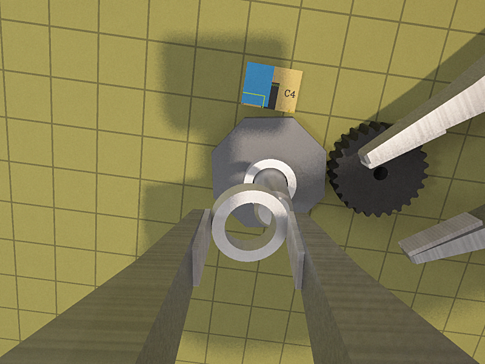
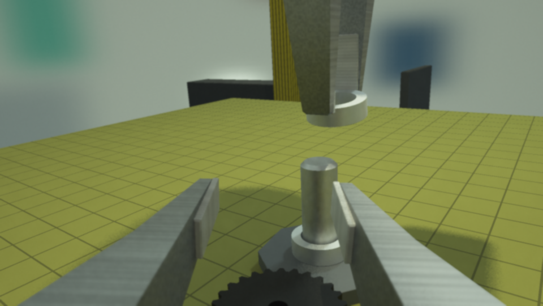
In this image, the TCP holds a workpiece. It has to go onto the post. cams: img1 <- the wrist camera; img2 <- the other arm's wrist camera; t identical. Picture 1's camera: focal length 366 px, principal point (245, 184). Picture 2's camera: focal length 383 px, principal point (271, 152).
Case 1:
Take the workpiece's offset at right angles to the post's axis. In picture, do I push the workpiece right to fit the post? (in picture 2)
No

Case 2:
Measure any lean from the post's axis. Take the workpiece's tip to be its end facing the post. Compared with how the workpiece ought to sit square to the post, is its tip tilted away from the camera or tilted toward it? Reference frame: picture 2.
Away from the camera

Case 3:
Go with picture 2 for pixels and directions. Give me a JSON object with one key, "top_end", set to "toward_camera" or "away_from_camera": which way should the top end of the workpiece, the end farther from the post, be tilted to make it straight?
{"top_end": "away_from_camera"}

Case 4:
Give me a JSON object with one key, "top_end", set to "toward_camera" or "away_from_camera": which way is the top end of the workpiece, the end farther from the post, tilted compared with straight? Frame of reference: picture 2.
{"top_end": "toward_camera"}

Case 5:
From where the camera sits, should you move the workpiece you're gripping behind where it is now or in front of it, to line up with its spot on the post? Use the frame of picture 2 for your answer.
In front

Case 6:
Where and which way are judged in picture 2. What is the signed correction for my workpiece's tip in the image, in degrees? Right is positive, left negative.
-4°

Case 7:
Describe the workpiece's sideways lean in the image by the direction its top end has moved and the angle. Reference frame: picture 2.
Left, 4°

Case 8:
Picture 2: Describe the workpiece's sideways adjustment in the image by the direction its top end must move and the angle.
Right, 4°
